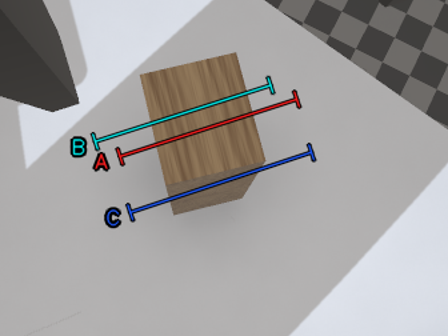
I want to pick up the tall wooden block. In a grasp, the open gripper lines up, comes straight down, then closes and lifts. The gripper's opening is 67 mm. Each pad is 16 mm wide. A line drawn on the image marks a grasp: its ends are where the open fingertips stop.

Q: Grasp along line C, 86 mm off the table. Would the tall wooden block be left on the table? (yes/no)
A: no
